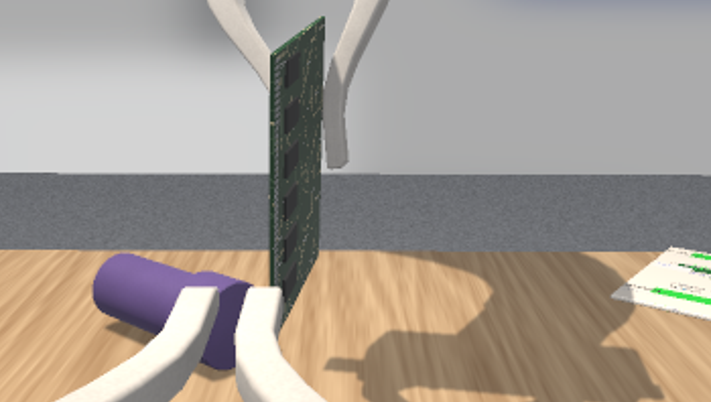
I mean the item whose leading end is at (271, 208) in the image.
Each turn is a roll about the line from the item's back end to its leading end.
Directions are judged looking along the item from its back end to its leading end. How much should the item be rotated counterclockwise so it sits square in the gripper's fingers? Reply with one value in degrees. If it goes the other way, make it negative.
-14
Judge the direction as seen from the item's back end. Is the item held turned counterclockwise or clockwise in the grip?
counterclockwise
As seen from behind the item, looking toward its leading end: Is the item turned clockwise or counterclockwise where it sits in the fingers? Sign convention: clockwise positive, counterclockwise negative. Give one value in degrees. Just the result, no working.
-14
